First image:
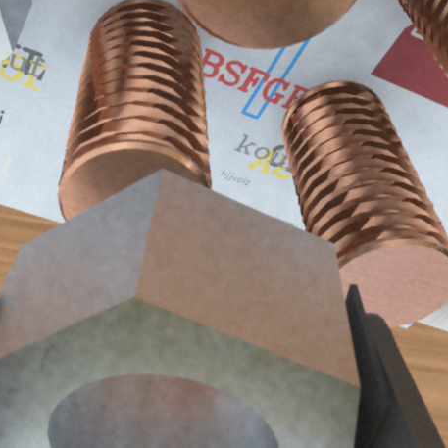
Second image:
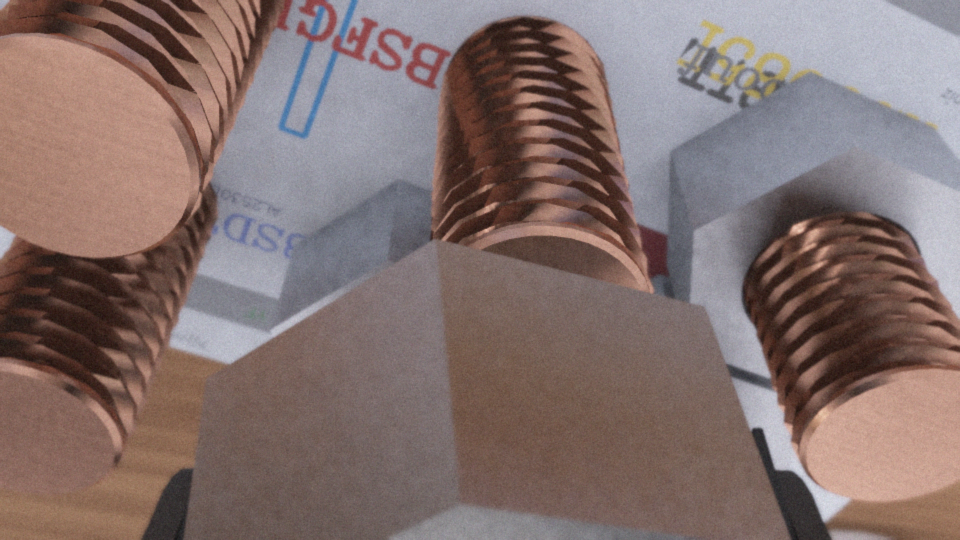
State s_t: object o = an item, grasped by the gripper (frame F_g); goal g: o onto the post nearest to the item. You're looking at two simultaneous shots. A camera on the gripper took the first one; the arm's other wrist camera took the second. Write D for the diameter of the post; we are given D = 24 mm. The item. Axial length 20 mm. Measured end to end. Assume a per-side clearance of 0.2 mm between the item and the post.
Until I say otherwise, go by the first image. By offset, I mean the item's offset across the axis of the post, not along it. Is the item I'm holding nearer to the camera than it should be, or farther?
It's farther than it should be.
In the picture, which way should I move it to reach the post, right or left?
left
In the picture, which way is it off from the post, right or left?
right
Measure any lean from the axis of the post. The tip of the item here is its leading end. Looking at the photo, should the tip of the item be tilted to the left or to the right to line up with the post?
To the left.
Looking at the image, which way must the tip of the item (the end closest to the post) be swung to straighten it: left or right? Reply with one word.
left
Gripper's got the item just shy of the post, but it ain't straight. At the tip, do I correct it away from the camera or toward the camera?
Toward
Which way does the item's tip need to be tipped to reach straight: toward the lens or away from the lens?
Toward the lens, by 6°.
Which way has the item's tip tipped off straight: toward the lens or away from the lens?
Away from the lens, by 6°.
